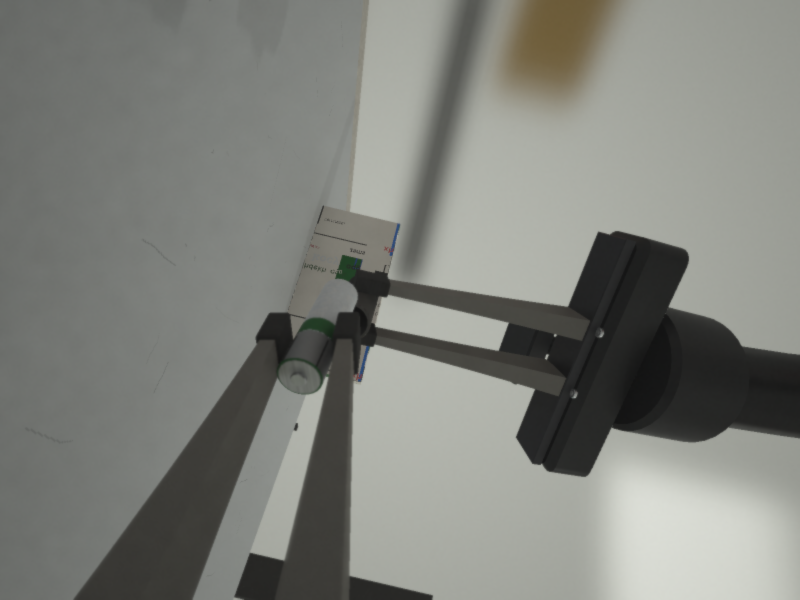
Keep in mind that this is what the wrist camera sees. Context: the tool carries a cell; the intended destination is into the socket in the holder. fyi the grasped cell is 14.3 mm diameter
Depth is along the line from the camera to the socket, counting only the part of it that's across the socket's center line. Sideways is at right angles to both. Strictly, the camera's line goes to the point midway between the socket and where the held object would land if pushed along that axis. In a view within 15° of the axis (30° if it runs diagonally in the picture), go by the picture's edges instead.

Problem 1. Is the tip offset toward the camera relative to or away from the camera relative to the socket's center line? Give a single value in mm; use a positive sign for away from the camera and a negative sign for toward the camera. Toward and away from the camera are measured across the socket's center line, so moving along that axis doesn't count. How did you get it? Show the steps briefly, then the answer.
Tip at x=340, y=294, socket at x=349, y=322
Gap along the axis ≈ 6.8 mm
Pushed straight in, it lands at x=343, y=289
Its miss has a component of 26.9 px toward the camera
Scale that way ≈ 2.22 px/mm
Offset = 26.9 / 2.22 = 12.1 mm
Final answer: -12.1
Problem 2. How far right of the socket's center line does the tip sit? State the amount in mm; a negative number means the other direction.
-8.5
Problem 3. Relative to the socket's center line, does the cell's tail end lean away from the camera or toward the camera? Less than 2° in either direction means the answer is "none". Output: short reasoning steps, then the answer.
If it were straight, the cell would be seen about 20° from end-on
It's seen about 34° from end-on
Its tail end leans 34 - 20 = 14° away from the camera, so its tip points toward the camera
Final answer: Away
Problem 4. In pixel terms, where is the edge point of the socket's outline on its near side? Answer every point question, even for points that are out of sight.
x=357, y=307
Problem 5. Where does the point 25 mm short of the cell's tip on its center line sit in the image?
x=322, y=329
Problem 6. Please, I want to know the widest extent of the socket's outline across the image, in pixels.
36 px
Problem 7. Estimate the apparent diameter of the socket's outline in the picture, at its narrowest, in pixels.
33 px
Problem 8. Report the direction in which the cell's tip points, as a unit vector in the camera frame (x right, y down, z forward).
[0.13, -0.51, 0.85]
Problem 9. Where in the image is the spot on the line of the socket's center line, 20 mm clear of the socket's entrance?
x=341, y=341
